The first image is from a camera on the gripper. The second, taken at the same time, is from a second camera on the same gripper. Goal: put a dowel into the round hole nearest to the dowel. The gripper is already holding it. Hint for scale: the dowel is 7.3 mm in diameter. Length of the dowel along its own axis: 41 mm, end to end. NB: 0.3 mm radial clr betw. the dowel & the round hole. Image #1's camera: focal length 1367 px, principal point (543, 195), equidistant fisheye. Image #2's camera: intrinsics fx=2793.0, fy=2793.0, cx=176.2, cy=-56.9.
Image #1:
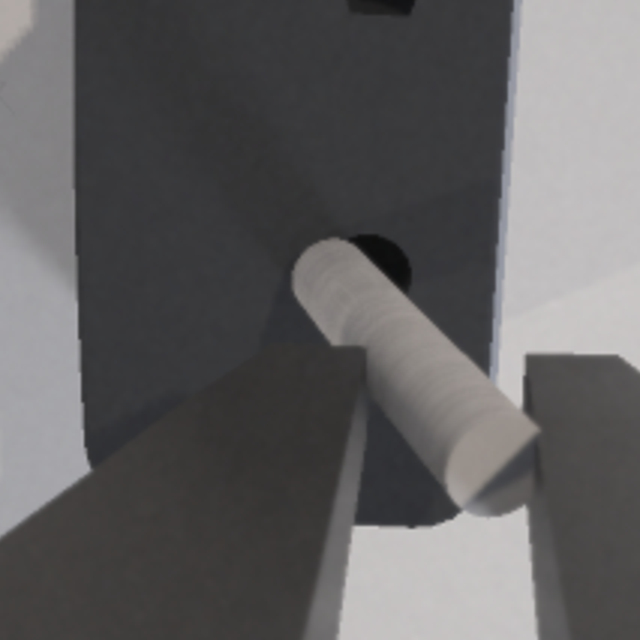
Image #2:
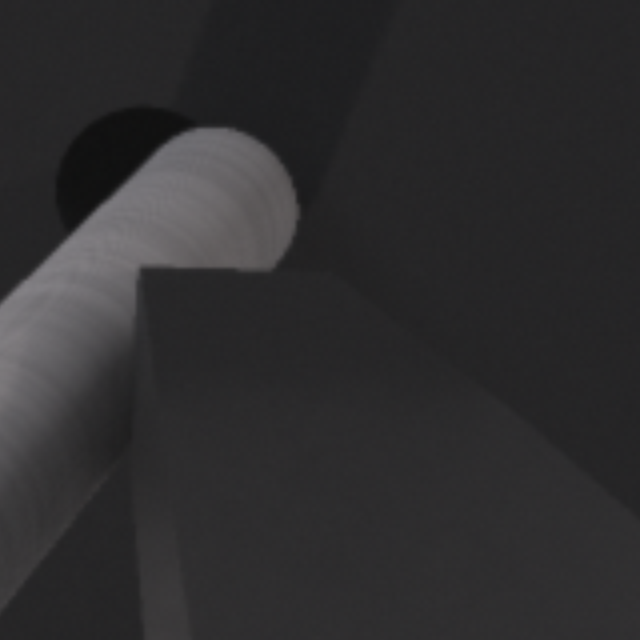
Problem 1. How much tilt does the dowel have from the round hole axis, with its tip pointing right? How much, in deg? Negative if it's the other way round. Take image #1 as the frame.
-20
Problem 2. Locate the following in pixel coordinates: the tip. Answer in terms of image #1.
(331, 277)
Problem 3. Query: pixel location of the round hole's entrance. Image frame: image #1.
(368, 275)
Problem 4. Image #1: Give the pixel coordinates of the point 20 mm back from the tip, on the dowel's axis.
(398, 354)
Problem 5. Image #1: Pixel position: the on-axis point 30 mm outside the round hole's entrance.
(341, 404)
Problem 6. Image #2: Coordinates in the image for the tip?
(219, 204)
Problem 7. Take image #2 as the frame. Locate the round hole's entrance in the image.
(142, 189)
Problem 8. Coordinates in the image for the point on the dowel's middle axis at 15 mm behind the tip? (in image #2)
(112, 322)
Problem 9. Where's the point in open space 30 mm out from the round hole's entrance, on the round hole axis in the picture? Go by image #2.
(179, 478)
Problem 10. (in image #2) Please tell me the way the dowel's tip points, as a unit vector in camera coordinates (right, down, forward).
[0.30, -0.23, 0.93]
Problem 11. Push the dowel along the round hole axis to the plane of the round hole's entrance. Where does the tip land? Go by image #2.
(216, 194)
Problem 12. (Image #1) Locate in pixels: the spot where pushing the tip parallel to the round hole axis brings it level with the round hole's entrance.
(332, 272)
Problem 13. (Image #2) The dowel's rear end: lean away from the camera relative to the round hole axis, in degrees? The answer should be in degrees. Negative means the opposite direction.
-4
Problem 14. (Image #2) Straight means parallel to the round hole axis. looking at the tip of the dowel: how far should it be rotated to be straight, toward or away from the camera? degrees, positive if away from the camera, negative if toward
-4°
